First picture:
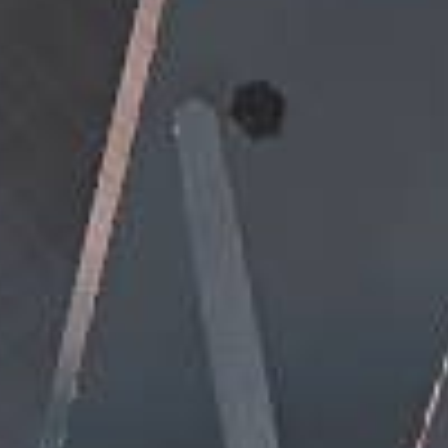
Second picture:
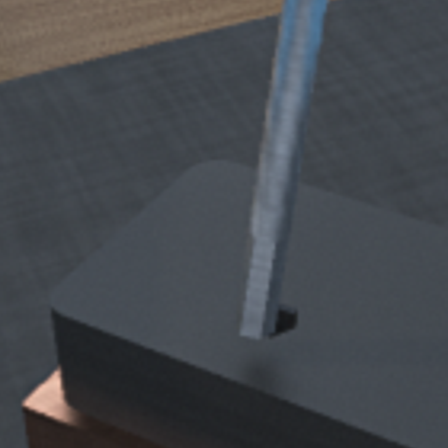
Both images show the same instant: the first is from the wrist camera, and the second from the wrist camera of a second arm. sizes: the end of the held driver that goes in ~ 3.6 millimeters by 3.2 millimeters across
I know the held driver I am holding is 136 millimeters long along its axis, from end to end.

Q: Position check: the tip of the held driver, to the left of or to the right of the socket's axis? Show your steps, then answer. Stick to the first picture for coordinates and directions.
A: Tip at [194, 119], socket at [257, 112]
Gap along the axis ≈ 2.4 mm
Pushed straight in, it lands at [196, 107]
Its miss has a component of 60.9 px to the left
Scale that way ≈ 13.11 px/mm
Offset = 60.9 / 13.11 = 4.6 mm
Answer: left
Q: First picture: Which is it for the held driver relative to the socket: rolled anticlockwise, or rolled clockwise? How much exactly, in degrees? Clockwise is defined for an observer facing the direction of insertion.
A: anticlockwise, 19 degrees
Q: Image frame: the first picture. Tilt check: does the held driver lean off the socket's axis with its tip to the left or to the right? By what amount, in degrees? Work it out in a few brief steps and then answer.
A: Tip at [194, 119]
30 mm back along its center line: [234, 347]
If it were straight, that would be at [166, 284]
The difference has a component of 77.2 px to the right
At about 14.45 px/mm, that's 77.2 / 14.45 = 5.3 mm
Its rear end leans asin(5.3 / 30) = 10° that way, so its tip points to the left
Answer: left, 10 degrees
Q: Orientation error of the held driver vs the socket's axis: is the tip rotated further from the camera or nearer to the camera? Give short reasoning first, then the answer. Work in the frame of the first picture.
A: If it were straight, the held driver would be seen about 21° from end-on
It's seen about 29° from end-on
Its rear end leans 29 - 21 = 8° further from the camera, so its tip points nearer to the camera
Answer: nearer
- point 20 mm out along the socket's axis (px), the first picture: [243, 217]
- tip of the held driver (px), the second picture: [254, 330]
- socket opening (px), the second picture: [272, 319]
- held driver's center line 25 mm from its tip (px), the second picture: [293, 76]
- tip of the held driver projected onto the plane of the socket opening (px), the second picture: [255, 351]
